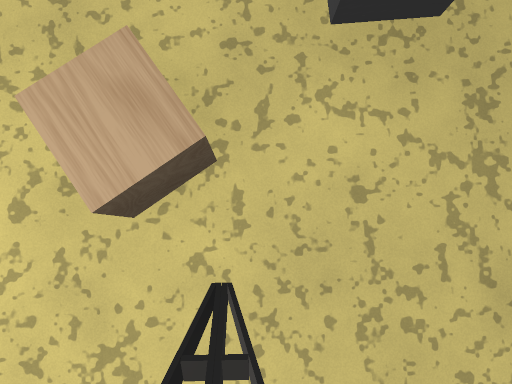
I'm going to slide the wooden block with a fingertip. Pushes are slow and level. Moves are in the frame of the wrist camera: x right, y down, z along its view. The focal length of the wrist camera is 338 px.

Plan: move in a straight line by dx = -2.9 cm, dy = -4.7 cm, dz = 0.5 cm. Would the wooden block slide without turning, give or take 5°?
Yes.
